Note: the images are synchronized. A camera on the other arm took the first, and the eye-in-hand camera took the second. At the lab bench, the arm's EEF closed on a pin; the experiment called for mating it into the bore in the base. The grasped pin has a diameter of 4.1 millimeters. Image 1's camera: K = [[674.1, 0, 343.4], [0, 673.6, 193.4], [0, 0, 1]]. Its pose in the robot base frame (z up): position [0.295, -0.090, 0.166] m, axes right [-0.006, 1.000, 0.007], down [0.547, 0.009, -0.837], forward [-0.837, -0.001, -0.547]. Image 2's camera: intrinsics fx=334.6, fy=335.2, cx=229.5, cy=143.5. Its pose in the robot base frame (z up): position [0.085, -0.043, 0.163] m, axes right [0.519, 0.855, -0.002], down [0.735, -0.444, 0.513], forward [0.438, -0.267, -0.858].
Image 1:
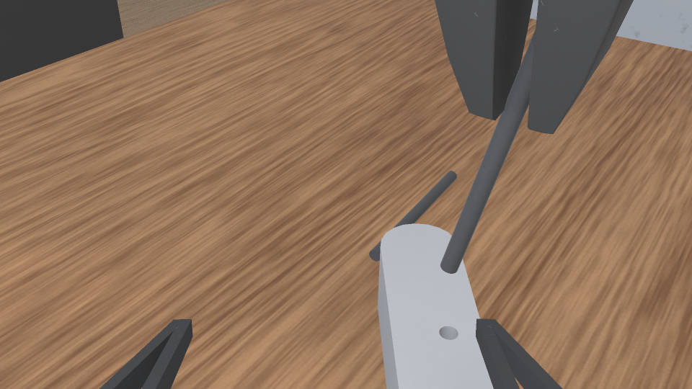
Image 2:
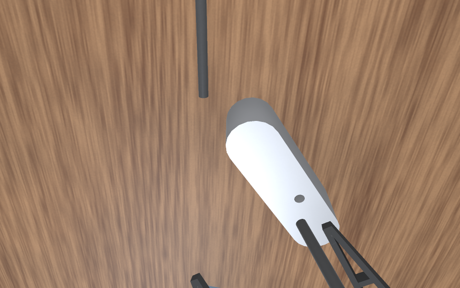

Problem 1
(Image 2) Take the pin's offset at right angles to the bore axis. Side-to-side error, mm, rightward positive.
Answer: -2 mm
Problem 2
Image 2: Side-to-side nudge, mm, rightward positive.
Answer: 2 mm
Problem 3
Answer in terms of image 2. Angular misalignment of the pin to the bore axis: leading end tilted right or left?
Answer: Left
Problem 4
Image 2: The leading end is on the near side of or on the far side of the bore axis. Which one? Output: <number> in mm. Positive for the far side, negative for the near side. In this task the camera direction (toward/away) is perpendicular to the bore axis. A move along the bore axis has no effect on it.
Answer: -3
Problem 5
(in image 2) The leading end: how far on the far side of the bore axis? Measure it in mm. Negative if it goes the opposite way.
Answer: -3
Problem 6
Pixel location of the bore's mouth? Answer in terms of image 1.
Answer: (448, 332)
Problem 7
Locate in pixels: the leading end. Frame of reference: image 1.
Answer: (449, 267)
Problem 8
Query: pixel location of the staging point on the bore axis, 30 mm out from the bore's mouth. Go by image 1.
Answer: (461, 229)
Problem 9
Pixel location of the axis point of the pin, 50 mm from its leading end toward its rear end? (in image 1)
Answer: (529, 73)
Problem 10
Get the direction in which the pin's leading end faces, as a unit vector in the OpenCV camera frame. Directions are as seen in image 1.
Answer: [-0.19, 0.76, 0.62]
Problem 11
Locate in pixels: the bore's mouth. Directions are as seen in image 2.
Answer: (299, 198)
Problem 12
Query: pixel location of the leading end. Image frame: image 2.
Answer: (300, 223)
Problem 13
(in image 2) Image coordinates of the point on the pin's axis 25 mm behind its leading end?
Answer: (331, 277)
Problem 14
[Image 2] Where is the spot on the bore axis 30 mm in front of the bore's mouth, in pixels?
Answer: (314, 254)
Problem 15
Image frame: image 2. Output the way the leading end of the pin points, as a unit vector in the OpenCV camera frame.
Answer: [-0.21, -0.49, 0.84]
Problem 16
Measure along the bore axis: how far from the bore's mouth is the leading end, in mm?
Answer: 17 mm
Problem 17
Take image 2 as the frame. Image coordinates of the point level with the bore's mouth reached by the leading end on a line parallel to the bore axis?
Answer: (293, 194)
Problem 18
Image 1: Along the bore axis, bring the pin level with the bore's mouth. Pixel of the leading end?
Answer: (442, 322)
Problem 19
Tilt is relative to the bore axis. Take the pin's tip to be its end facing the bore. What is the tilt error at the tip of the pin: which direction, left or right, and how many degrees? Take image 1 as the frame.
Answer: Left, 12°
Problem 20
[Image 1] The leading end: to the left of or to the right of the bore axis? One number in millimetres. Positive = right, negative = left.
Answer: -2
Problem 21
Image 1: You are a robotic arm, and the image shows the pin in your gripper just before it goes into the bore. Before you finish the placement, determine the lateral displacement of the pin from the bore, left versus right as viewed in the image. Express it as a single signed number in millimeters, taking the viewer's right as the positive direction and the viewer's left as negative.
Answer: -2 mm
